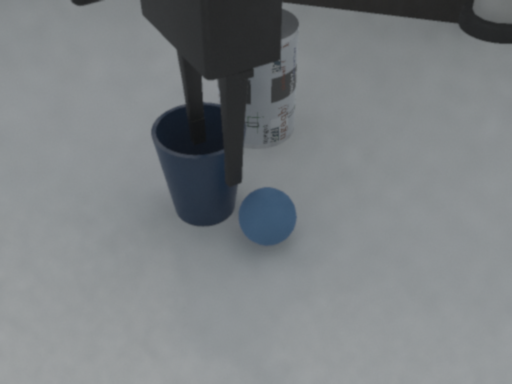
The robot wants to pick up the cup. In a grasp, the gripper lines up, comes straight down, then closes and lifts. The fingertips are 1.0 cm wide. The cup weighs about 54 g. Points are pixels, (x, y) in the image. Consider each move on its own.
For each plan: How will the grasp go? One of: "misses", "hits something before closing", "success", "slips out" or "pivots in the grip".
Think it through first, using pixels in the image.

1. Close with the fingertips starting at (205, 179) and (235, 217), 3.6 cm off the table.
Way in: clear.
The fingers overlap it by 4.5 cm from their tips.
Width at the pads: 0.8 cm
Once gripped, the pads press on it head-on.
Weight: about 54 g
Center of mass: (202, 171), 3.1 cm horizontally from the middle of where it's gripped
The pads can hold that.
Answer: success

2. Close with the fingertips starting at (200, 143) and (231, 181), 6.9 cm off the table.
Way in: clear.
The fingers overlap it by 1.2 cm from their tips.
Width at the pads: 0.5 cm
Once gripped, the pads press on it head-on.
Weight: about 54 g
Center of mass: (202, 171), 3.4 cm horizontally from the middle of where it's gripped
The pads can hold that.
Answer: success

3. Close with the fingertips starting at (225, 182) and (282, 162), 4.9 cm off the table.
Way in: a finger hits the cup at (223, 152).
Answer: hits something before closing

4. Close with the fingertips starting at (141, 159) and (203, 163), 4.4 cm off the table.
Way in: clear.
The fingers overlap it by 3.6 cm from their tips.
Width at the pads: 0.7 cm
Once gripped, the pads press on it about 10° from head-on.
Weight: about 54 g
Center of mass: (202, 171), 3.2 cm horizontally from the middle of where it's gripped
The pads can hold that.
Answer: success

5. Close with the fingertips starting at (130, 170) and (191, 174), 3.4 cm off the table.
Way in: clear.
The fingers overlap it by 4.6 cm from their tips.
Width at the pads: 0.8 cm
Once gripped, the pads press on it about 5° from head-on.
Weight: about 54 g
Center of mass: (202, 171), 3.1 cm horizontally from the middle of where it's gripped
The pads can hold that.
Answer: success

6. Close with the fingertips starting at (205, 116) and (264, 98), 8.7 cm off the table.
Way in: clear.
Between the pads: nothing. They close 0.6 cm short of it.
Answer: misses
